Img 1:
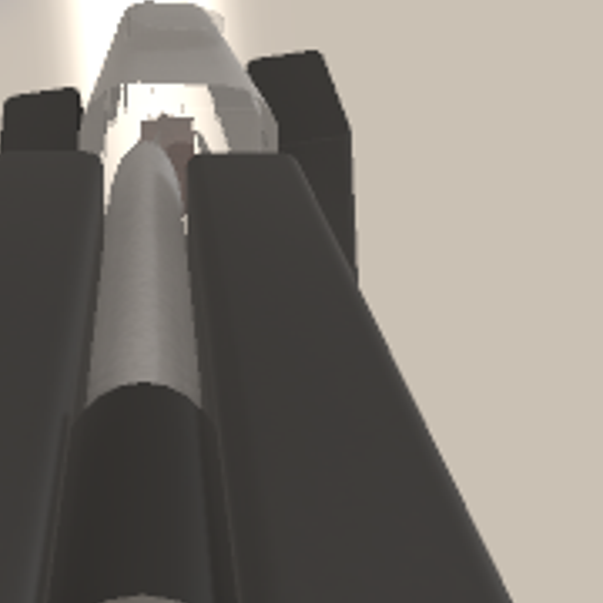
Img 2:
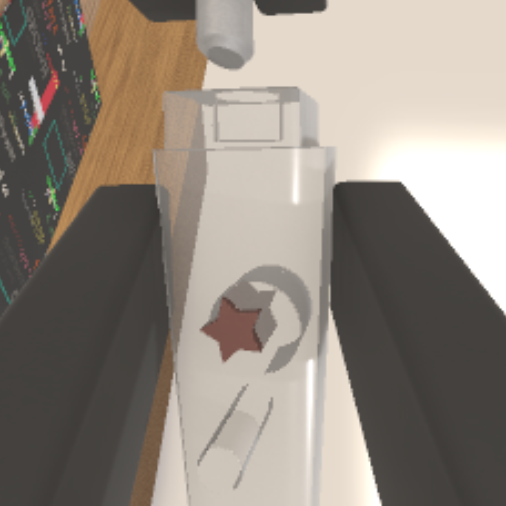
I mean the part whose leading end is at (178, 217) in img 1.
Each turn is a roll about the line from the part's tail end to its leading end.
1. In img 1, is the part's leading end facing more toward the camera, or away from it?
Toward
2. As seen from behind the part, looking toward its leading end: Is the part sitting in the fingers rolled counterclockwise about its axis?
Yes
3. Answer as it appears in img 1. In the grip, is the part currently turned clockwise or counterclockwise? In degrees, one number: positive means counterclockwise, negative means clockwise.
-11.3
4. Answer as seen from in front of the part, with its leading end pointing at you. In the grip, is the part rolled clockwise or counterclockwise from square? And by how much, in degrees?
Clockwise, 11.3°
